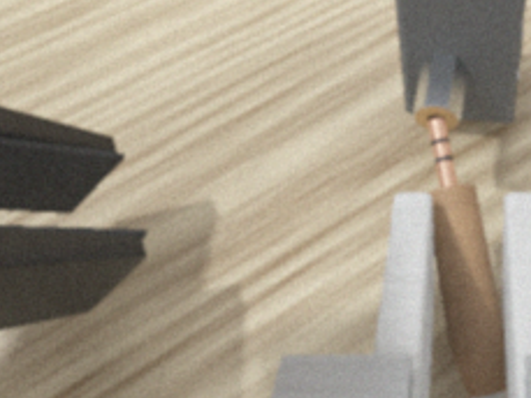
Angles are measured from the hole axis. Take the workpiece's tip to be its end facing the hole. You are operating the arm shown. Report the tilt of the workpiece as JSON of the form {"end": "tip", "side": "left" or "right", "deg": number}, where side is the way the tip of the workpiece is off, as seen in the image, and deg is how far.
{"end": "tip", "side": "left", "deg": 20}

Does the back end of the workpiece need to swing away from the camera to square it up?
No
